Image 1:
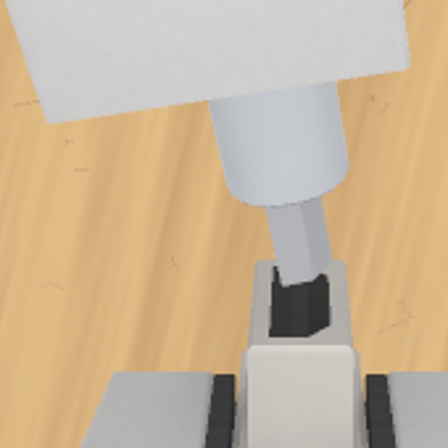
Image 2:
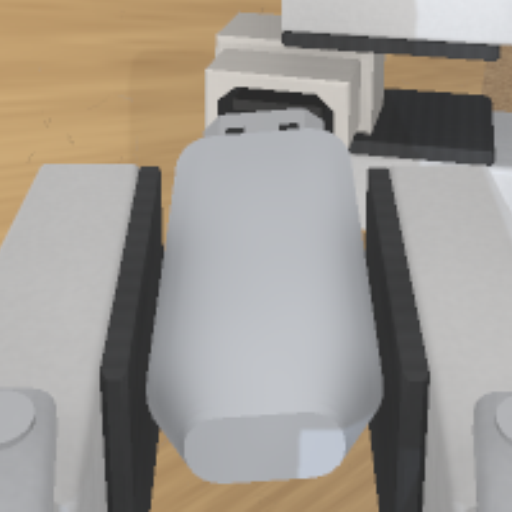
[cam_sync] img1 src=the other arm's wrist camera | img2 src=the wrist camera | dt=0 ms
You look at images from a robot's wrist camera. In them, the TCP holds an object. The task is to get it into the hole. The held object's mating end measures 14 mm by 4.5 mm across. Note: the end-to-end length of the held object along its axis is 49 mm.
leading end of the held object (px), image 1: (300, 234)
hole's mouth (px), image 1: (300, 299)
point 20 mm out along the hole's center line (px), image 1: (300, 78)
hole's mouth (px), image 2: (274, 110)
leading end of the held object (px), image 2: (263, 127)
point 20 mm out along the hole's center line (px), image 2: (233, 172)
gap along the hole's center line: 6 mm
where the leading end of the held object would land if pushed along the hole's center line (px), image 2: (274, 110)
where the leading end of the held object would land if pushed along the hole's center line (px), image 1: (300, 299)

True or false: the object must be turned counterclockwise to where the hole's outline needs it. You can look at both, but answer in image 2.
False

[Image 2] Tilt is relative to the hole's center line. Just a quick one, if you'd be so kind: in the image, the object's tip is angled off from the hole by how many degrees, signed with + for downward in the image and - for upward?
-9°

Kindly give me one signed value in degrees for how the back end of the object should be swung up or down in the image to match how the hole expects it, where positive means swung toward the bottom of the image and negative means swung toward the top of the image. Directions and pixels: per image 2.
-9°

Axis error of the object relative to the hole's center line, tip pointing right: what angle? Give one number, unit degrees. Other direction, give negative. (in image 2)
-13

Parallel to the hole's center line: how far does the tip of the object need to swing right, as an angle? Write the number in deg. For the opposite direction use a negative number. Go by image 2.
13

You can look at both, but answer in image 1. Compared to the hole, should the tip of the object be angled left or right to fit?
Left.
